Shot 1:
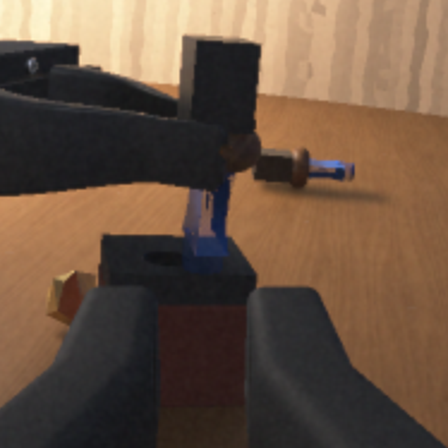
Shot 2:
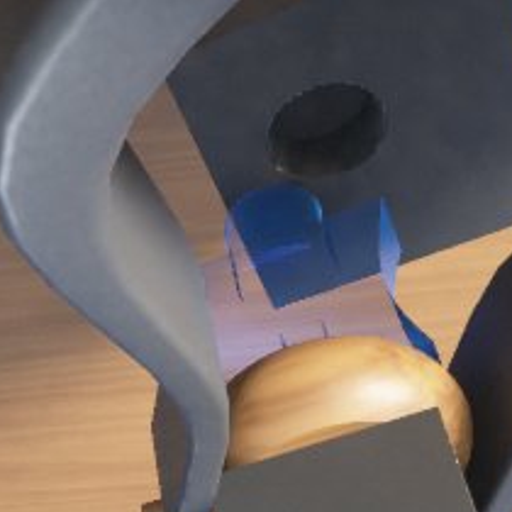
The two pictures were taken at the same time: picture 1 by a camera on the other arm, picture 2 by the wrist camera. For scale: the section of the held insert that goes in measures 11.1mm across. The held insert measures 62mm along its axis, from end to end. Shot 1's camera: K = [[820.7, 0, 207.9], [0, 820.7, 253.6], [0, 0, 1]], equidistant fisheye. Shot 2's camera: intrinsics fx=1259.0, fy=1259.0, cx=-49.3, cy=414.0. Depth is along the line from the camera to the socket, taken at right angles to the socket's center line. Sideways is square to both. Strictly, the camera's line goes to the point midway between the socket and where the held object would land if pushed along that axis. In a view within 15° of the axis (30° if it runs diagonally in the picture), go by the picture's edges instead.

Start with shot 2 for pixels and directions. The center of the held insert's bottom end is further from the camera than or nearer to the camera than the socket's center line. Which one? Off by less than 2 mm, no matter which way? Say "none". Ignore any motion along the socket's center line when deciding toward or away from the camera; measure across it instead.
Further

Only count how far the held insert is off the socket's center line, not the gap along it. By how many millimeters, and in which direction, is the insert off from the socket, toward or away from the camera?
9.3 mm away from the camera
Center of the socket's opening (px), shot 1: (166, 258)
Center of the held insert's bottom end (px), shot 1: (201, 267)
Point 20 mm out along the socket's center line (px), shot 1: (170, 189)
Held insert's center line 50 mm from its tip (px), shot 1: (216, 84)
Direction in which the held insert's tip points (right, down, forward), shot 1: [-0.08, 0.95, 0.31]
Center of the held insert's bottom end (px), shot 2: (271, 219)
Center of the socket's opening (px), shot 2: (325, 133)
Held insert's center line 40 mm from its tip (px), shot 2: (344, 496)
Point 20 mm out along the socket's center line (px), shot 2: (366, 257)
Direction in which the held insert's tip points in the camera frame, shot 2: [-0.01, -0.76, 0.65]
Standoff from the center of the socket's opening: 0.4 mm
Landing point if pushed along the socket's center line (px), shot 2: (270, 217)
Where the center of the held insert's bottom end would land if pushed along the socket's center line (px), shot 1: (201, 269)
